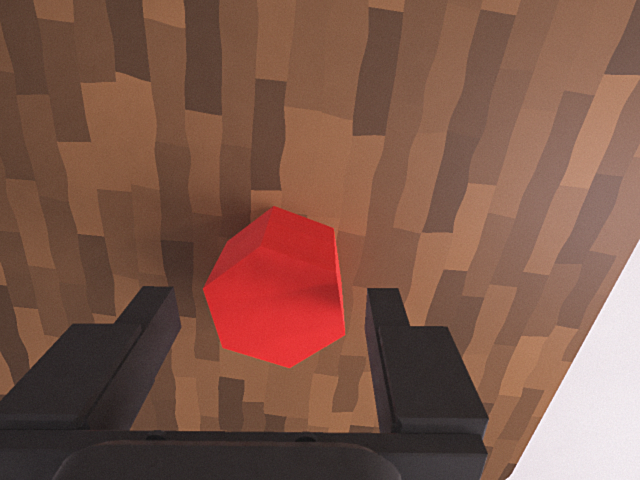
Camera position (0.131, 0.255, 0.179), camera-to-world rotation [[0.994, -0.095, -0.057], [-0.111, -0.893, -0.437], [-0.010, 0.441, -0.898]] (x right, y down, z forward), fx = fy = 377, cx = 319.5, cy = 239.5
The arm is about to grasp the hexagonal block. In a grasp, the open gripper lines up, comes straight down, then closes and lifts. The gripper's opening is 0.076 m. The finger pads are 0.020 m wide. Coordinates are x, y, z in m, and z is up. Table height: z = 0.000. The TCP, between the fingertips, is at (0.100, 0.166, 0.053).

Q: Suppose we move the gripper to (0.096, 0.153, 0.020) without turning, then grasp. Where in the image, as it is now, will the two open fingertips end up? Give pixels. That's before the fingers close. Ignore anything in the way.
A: (201, 287) and (352, 288)

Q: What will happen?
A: It's held firmly, and lifts cleanly.

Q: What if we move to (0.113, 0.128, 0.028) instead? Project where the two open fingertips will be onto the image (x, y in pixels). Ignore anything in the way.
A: (240, 335) and (390, 336)

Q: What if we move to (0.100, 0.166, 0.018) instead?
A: (203, 262) and (358, 263)

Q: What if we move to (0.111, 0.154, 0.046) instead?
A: (216, 317) and (391, 318)

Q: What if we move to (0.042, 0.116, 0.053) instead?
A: (89, 400) and (249, 401)

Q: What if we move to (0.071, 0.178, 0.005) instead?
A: (149, 233) and (298, 234)

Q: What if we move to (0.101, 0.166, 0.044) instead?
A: (189, 292) and (366, 294)

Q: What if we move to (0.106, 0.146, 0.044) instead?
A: (211, 328) and (379, 329)

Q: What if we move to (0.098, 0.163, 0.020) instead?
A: (199, 271) and (354, 272)
